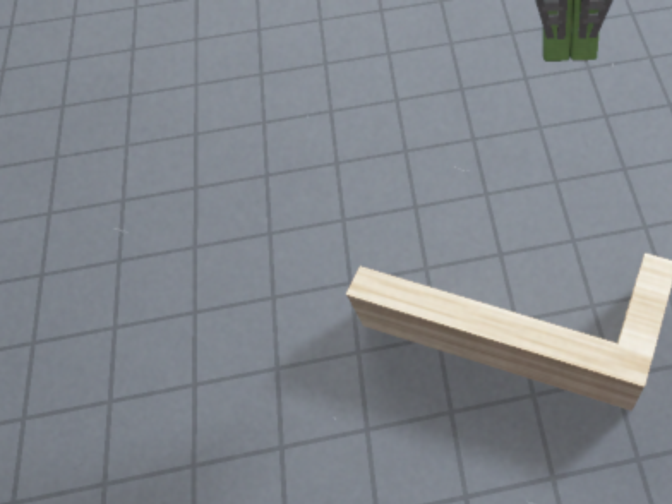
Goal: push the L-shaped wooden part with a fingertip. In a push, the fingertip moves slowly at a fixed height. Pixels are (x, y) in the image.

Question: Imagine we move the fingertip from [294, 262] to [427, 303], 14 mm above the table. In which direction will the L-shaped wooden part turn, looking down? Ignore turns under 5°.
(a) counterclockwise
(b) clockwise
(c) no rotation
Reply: c
